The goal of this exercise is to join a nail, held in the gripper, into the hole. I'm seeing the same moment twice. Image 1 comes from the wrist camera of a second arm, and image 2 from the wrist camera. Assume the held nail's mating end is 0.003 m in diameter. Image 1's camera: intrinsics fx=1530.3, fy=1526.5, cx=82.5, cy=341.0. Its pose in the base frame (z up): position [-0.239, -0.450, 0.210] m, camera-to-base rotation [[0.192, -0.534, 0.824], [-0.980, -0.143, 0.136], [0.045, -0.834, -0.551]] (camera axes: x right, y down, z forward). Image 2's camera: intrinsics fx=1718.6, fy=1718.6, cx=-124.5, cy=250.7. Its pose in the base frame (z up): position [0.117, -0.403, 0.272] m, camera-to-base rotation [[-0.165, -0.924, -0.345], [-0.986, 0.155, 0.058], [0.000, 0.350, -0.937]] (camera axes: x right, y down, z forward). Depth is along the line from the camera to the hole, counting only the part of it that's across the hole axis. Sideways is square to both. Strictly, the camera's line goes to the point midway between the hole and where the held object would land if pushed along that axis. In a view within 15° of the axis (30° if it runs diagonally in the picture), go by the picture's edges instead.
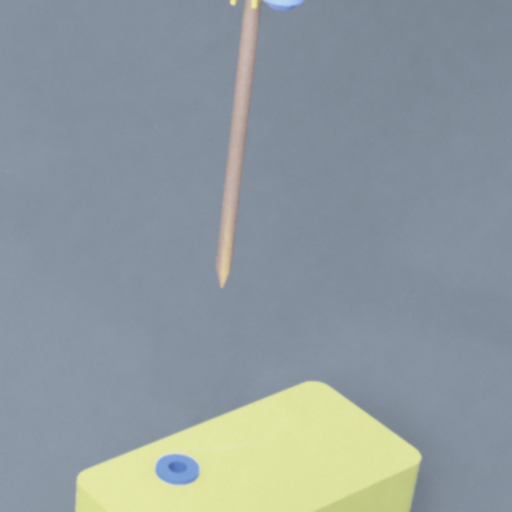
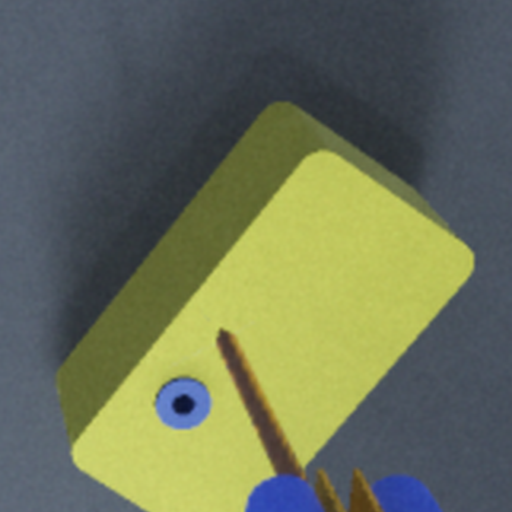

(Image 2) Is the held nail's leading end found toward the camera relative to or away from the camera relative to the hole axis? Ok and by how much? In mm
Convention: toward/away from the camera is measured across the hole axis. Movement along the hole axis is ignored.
Toward, 23 mm
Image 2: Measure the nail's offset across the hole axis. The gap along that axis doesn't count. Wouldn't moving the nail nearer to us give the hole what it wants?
No
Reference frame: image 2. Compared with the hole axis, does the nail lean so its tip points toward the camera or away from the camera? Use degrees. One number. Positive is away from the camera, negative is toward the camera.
0
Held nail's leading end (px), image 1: [221, 287]
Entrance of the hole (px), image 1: [177, 467]
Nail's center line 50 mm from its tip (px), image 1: [248, 47]
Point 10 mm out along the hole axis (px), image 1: [181, 425]
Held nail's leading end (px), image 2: [220, 329]
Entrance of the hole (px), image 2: [183, 405]
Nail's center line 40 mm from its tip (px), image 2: [286, 465]
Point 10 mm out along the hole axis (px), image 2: [194, 433]
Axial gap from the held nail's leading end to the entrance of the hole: 27 mm
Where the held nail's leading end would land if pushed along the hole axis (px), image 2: [187, 259]
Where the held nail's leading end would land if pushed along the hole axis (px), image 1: [209, 398]
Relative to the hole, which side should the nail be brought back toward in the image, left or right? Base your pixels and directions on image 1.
Left
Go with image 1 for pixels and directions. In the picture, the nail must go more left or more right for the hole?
More left
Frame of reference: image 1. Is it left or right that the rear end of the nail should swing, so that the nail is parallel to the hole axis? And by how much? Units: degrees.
0°
